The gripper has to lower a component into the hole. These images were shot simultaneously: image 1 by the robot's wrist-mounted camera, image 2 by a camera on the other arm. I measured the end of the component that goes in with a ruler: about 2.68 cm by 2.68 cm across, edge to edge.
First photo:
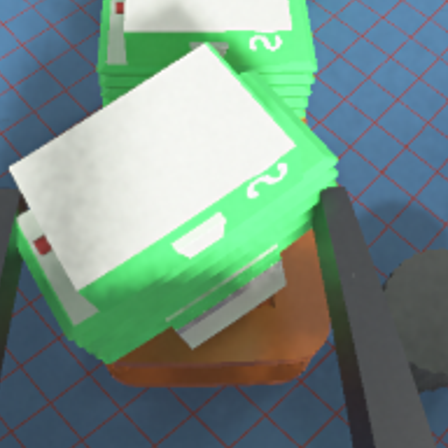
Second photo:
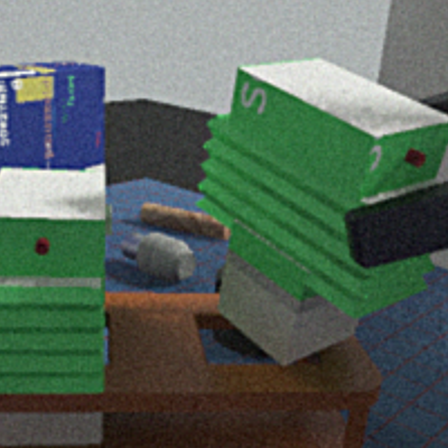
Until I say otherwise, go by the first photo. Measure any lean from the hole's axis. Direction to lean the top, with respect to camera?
Away from the camera.
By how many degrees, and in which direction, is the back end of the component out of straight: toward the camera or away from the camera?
3.6°, toward the camera
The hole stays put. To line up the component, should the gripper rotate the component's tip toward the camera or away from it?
Rotate the tip 3.6° toward the camera.
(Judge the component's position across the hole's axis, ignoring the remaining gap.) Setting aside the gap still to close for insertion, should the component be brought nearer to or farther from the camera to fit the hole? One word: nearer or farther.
farther
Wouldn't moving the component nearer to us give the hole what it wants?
No
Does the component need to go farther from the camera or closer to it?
Farther from the camera, by 7.9 mm.
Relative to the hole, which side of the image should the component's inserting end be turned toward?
Left
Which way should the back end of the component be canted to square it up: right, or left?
It should be canted right.
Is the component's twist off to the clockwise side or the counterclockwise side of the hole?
counterclockwise
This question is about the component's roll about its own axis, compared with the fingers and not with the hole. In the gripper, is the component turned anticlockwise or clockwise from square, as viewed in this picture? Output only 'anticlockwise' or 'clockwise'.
anticlockwise
